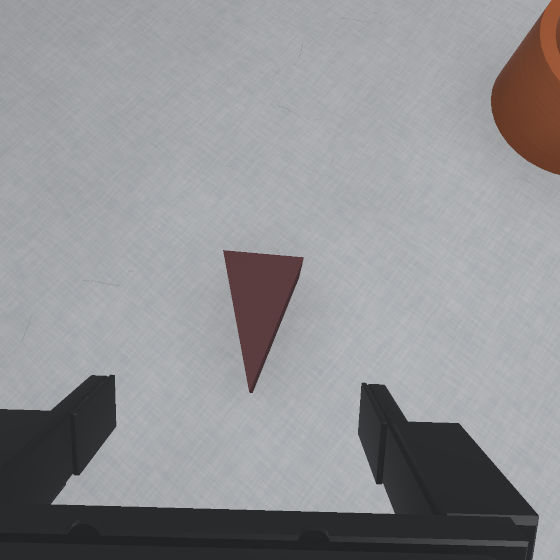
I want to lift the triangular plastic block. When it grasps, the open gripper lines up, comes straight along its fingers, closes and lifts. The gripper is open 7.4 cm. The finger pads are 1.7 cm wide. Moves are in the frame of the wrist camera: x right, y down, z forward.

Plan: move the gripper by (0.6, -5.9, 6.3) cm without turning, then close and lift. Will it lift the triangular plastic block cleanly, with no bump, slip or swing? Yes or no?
No

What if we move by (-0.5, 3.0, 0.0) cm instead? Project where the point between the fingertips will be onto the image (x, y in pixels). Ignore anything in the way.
(223, 504)

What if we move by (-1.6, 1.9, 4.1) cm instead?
(210, 420)

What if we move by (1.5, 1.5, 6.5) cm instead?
(284, 394)

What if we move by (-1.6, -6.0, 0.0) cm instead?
(185, 208)
